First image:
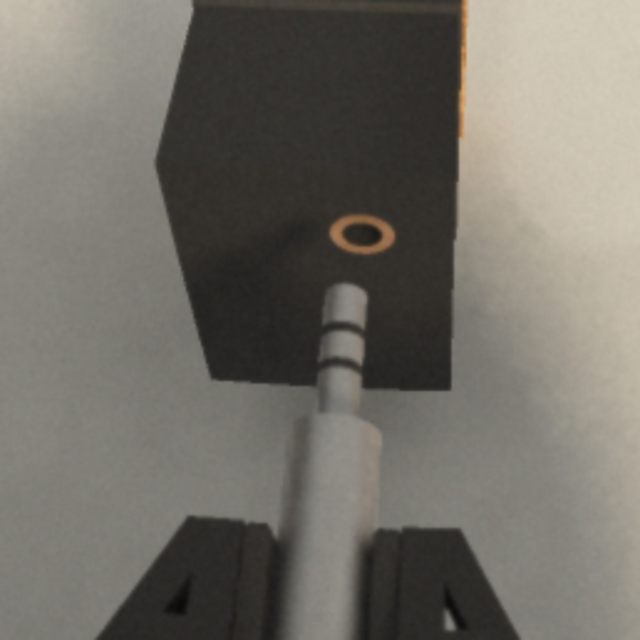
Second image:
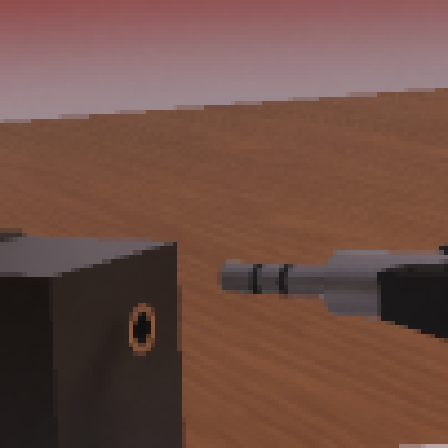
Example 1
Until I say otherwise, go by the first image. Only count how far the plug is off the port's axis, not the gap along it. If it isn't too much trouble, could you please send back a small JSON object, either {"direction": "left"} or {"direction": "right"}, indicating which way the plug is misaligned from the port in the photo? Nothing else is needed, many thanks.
{"direction": "left"}
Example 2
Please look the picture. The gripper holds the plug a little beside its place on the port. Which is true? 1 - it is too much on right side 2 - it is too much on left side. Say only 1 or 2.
2
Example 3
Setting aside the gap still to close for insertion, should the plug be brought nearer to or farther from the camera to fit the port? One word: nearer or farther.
farther
